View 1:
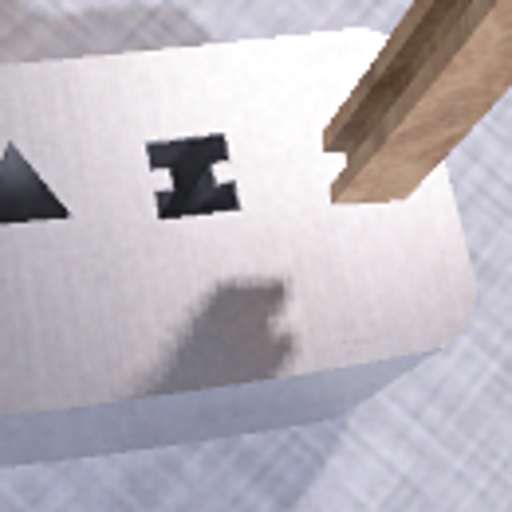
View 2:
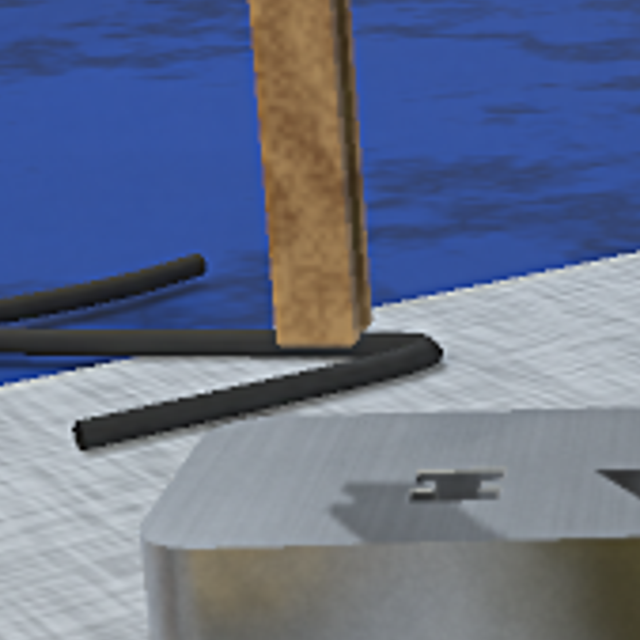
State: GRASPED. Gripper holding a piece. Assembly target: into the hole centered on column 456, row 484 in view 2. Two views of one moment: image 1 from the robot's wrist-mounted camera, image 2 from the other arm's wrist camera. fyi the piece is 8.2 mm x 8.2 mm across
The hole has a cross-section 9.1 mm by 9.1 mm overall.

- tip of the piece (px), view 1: [360, 169]
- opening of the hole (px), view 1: [192, 175]
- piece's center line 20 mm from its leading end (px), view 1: [427, 88]
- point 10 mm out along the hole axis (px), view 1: [212, 141]
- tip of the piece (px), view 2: [325, 337]
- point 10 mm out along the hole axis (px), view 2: [451, 394]
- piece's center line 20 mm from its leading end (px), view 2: [312, 152]
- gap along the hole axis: 14.5 mm
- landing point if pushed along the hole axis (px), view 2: [335, 465]
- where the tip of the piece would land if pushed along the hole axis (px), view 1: [320, 216]
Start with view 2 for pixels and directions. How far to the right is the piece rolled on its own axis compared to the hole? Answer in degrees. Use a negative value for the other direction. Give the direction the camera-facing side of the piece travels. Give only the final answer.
-5
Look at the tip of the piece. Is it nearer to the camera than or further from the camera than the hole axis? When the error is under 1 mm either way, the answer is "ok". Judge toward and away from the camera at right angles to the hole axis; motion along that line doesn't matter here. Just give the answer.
further
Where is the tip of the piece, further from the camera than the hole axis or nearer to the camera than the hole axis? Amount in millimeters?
9.0 mm further
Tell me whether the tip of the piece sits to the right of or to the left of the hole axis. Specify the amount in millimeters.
12.5 mm left
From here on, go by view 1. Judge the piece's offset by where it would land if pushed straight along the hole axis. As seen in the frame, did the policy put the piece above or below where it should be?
Below
